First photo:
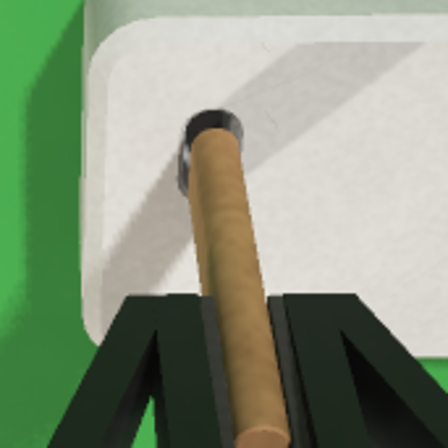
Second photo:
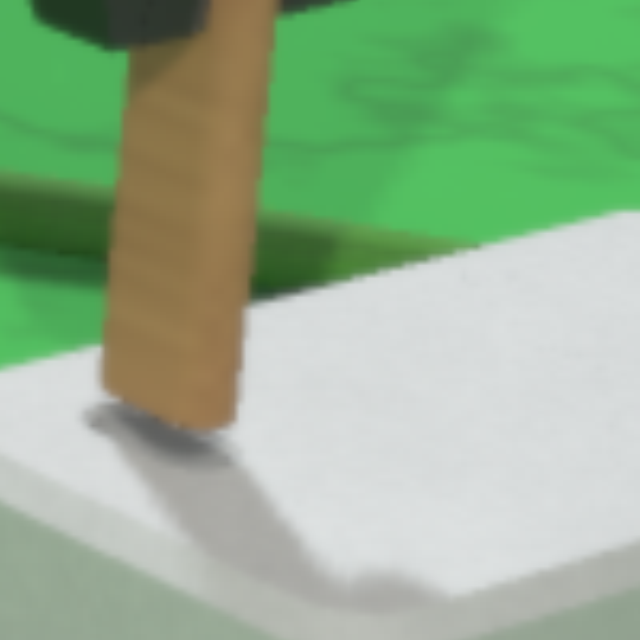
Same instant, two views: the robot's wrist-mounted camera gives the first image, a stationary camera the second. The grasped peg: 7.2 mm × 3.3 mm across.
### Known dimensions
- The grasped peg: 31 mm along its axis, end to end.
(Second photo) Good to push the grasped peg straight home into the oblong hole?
Yes. It's lined up and straight, so slide it straight in.
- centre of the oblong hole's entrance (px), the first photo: [209, 157]
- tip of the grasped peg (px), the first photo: [212, 169]
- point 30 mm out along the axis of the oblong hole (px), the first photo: [253, 446]
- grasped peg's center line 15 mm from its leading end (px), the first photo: [233, 301]
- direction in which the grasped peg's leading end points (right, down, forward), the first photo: [0.02, -0.64, 0.77]
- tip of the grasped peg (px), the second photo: [166, 403]
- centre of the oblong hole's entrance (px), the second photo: [162, 435]
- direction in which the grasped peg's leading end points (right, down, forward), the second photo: [-0.05, 0.93, 0.37]
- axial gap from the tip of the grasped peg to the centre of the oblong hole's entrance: 1.5 mm
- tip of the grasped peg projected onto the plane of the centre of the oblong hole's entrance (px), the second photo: [163, 435]
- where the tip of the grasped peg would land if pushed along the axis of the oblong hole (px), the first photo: [210, 157]
